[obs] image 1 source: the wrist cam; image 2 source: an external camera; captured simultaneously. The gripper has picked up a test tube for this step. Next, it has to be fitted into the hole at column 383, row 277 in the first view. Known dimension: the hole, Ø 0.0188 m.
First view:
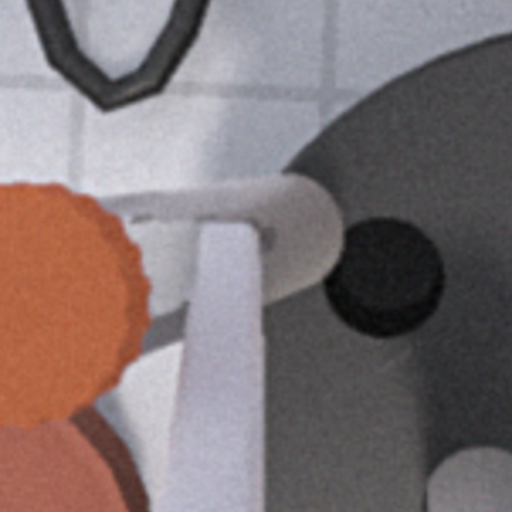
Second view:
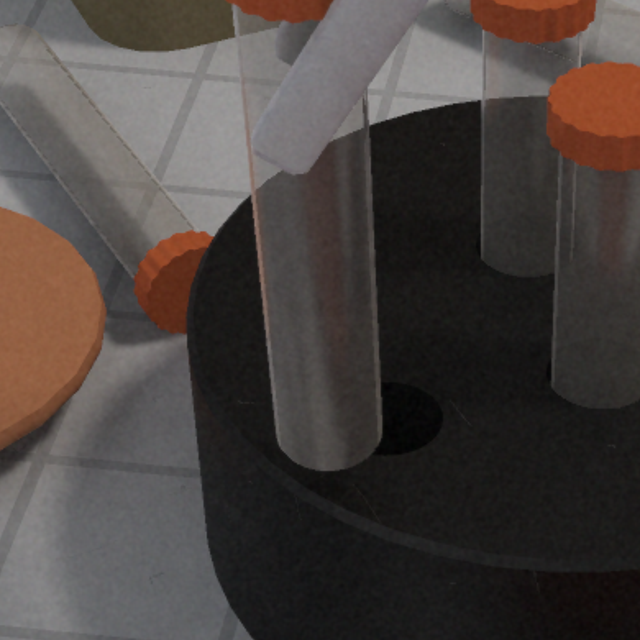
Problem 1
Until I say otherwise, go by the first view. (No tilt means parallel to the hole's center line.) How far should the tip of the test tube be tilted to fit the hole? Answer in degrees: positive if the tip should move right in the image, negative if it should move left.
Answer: -9°
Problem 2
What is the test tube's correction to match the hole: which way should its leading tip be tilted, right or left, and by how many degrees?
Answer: Left, 9 degrees
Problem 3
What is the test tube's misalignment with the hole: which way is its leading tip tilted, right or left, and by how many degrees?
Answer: Right, 9 degrees
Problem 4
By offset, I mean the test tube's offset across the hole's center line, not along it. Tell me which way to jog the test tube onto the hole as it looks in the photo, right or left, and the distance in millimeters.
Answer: Right, 14 millimeters
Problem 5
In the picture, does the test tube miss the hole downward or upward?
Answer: It misses upward in the picture.
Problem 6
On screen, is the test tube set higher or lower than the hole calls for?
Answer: higher
